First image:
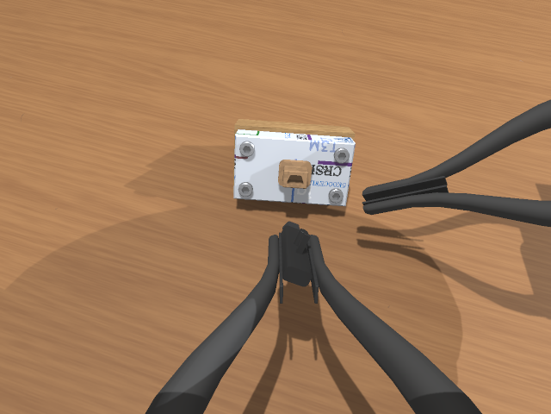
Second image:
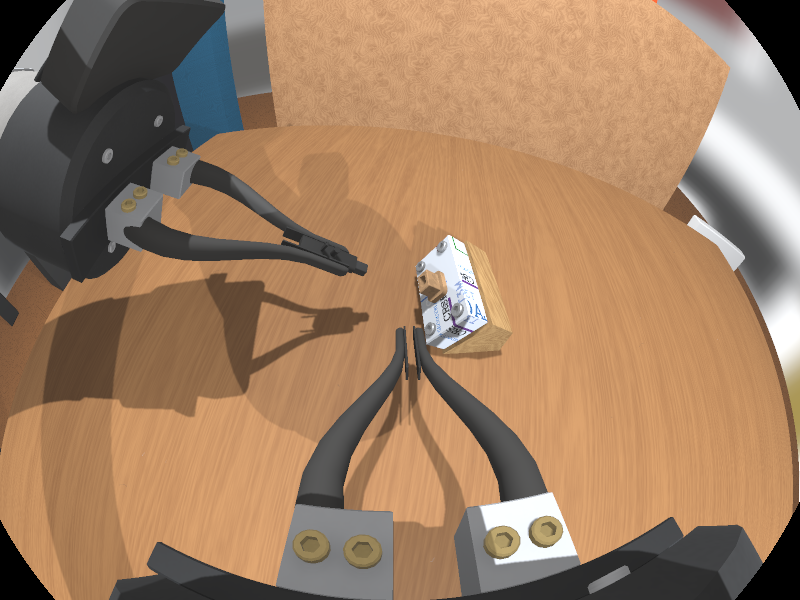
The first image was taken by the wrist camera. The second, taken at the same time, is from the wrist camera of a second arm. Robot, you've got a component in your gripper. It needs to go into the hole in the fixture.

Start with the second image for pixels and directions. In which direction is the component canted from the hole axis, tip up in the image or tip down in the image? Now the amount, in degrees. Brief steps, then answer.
Tip at [365, 269]
30 mm back along its center line: [305, 246]
If it were straight, that would be at [305, 246]
The difference has a component of 0.4 px up in the image
At about 2.36 px/mm, that's 0.4 / 2.36 = 0.2 mm
Its rear end leans asin(0.2 / 30) = 0° that way
Final answer: 0°
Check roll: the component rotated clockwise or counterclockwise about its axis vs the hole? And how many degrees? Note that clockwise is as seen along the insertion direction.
clockwise, 18°
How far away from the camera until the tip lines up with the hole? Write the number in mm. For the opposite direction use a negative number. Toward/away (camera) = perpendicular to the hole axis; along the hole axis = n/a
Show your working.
The second image: tip at [365, 269], hole at [422, 281]
The first image: tip at [292, 226], hole at [295, 179]
Let g be the gap along the axis, d the offset away from the second image's camera, and s the offset downward in the second image
s ≈ 5.5 mm
In the second image it looks 26.1 mm out along the axis: 0.84 g + 0.55 d - 0.01 s = 26.1
In the first image it looks -3.0 mm across the axis (right is positive): -0.86 d + 0.51 s = -3.0
Solving: g = 26.7 mm, d = 6.8 mm
Final answer: -6.8
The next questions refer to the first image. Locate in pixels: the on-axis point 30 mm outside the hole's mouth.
[298, 207]
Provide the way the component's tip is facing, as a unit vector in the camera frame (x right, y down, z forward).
[0.00, -0.37, 0.93]
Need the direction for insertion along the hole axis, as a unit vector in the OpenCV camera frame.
[0.02, -0.39, 0.92]
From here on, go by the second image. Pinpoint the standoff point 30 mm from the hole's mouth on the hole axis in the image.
[369, 258]
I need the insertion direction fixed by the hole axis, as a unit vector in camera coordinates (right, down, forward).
[0.82, 0.29, 0.50]
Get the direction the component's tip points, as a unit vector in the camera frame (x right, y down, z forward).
[0.80, 0.29, 0.52]
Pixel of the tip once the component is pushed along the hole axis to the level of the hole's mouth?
[411, 288]
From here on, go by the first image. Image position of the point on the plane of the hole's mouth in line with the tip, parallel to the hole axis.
[290, 198]
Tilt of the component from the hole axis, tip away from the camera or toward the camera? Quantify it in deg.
away, 1°
